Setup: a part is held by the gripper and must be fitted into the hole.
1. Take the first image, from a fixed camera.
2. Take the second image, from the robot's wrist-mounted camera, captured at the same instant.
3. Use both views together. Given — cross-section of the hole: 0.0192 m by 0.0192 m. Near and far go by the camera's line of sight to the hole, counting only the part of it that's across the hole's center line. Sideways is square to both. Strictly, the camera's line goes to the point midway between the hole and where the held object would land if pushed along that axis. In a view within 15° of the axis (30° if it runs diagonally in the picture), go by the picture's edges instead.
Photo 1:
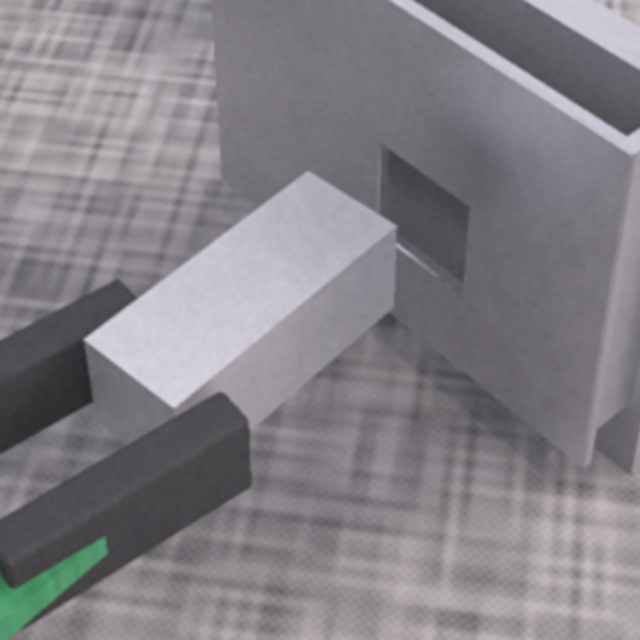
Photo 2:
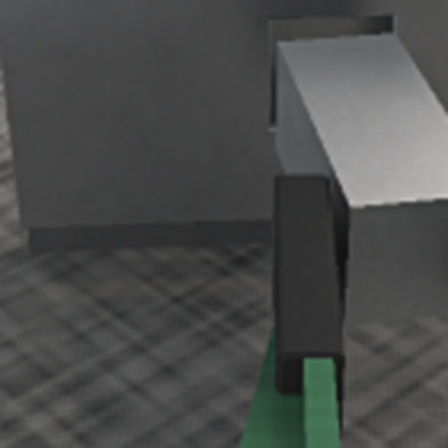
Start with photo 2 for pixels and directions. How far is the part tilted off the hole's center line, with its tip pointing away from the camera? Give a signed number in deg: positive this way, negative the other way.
-2

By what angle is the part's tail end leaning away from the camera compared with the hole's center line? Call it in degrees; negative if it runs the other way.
2

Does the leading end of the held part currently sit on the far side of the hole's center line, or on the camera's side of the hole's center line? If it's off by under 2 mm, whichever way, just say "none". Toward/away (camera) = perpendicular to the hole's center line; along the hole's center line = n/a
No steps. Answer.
camera's side

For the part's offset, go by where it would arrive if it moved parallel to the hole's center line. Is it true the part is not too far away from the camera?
Yes

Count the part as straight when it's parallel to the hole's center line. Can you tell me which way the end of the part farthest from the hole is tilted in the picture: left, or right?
Right

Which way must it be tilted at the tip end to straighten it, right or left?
right

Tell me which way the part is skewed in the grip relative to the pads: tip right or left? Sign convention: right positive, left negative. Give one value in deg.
-10

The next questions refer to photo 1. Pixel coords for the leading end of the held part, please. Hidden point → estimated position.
(351, 239)

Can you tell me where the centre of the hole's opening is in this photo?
(421, 219)

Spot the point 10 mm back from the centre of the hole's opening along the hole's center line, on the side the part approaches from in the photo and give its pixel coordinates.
(374, 250)

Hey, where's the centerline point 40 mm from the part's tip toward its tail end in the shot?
(157, 395)

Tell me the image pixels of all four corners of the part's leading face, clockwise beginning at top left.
(307, 170), (396, 225), (394, 306), (309, 251)

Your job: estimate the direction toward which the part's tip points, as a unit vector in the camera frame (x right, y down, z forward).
[0.66, -0.48, 0.57]

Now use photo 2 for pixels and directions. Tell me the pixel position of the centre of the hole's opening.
(330, 74)

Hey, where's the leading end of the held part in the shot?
(334, 91)

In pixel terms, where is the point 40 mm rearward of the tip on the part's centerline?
(408, 241)

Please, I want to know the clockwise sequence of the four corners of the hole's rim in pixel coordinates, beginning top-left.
(271, 20), (394, 16), (387, 125), (269, 129)

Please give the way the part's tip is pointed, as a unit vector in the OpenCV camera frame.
[-0.18, -0.56, 0.81]

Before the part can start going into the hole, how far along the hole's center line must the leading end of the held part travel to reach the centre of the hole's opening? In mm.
13.7 mm

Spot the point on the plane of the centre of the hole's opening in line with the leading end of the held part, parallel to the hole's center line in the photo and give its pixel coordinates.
(323, 51)

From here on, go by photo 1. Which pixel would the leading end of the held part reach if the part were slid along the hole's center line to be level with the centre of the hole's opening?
(416, 196)

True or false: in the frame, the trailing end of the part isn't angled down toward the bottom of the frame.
False

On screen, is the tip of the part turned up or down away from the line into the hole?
up

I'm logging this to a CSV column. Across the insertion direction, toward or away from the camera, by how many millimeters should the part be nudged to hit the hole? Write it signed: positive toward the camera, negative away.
-2.5

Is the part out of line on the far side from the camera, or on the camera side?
On the camera side, 2.5 mm.
